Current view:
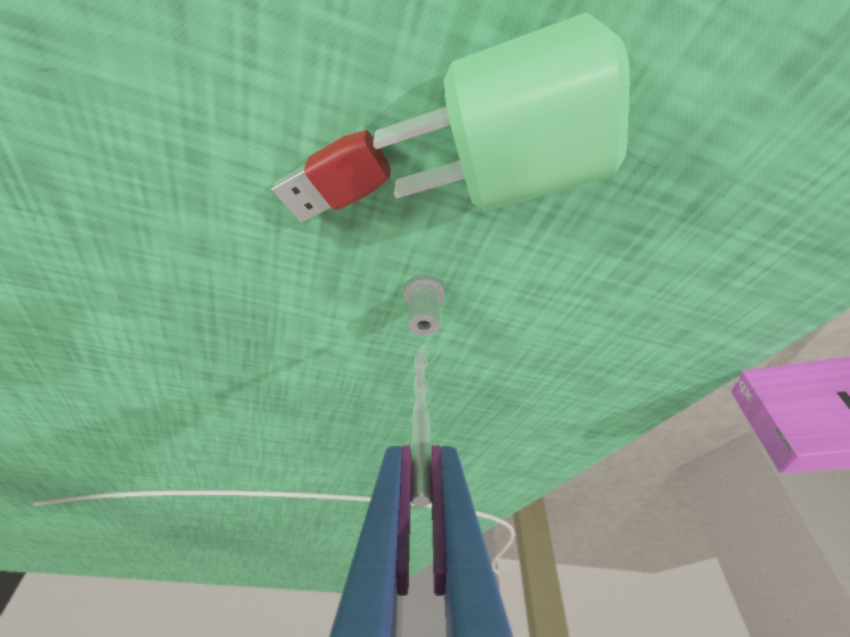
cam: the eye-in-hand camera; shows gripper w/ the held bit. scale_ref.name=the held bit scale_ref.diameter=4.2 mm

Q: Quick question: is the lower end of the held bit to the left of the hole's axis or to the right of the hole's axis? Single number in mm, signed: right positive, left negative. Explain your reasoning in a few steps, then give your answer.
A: Leading end at [421, 350], hole at [424, 325]
Gap along the axis ≈ 9.3 mm
Pushed straight in, it lands at [421, 327]
Its miss has a component of 2.4 px left
Scale that way ≈ 3.05 px/mm
Offset = 2.4 / 3.05 = 0.8 mm
Answer: -0.8
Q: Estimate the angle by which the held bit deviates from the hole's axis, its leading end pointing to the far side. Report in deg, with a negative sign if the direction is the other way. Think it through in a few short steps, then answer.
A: If it were straight, the held bit would be seen about 52° from end-on
It's seen about 35° from end-on
Its rear end leans 52 - 35 = 17° to the near side, so its leading end points to the far side
Answer: 17
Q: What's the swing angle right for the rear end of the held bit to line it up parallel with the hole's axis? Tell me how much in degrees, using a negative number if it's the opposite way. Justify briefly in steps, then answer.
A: Leading end at [421, 350]
50 mm back along its center line: [421, 490]
If it were straight, that would be at [418, 525]
The difference has a component of 2.4 px right
At about 4.65 px/mm, that's 2.4 / 4.65 = 0.5 mm
Its rear end leans asin(0.5 / 50) = 1° that way, so its leading end points left
Answer: -1
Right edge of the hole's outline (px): [431, 325]
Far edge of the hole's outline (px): [423, 330]
